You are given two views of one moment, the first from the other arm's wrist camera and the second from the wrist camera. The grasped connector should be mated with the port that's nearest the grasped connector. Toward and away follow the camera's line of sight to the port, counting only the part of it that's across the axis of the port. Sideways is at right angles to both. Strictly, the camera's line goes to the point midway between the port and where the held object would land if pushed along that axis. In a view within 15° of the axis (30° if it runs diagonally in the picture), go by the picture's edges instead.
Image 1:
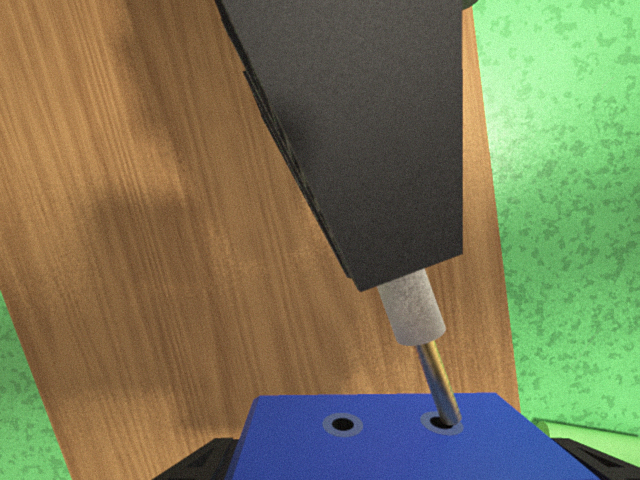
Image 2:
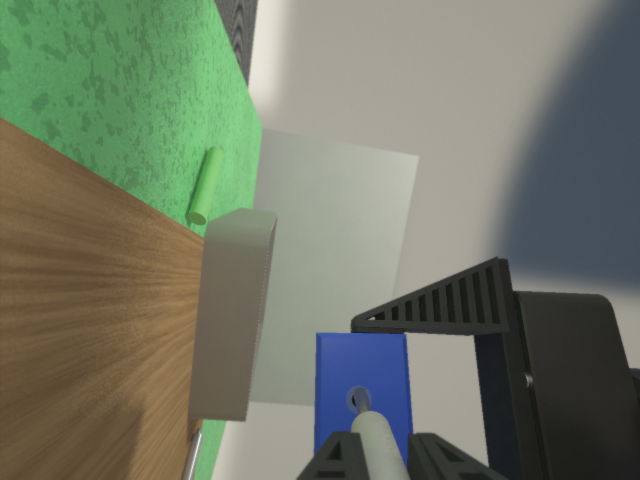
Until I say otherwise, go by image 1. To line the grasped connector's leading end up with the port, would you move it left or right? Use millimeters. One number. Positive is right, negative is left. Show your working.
Tip at [451, 420], port at [441, 422]
Gap along the axis ≈ 0.6 mm
Pushed straight in, it lands at [451, 423]
Its miss has a component of 10.9 px right
Scale that way ≈ 5.72 px/mm
Offset = 10.9 / 5.72 = 1.9 mm
Final answer: -1.9
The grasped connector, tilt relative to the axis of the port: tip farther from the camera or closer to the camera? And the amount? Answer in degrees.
farther, 9°
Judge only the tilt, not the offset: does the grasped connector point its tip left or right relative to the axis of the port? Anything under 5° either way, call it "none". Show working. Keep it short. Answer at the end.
Tip at [451, 420]
20 mm back along its center line: [416, 323]
If it were straight, that would be at [452, 316]
The difference has a component of 34.9 px left
At about 5.59 px/mm, that's 34.9 / 5.59 = 6.2 mm
Its back end leans asin(6.2 / 20) = 18° that way, so its tip points right
Final answer: right
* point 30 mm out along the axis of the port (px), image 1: [441, 267]
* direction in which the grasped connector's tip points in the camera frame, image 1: [0.35, 0.94, 0.03]
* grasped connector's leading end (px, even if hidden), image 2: [359, 392]
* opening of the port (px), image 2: [358, 399]
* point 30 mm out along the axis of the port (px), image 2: [376, 421]
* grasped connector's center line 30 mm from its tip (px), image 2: [380, 467]
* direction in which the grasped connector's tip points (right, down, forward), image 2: [-0.01, -0.02, 1.00]
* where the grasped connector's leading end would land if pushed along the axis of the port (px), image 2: [359, 392]
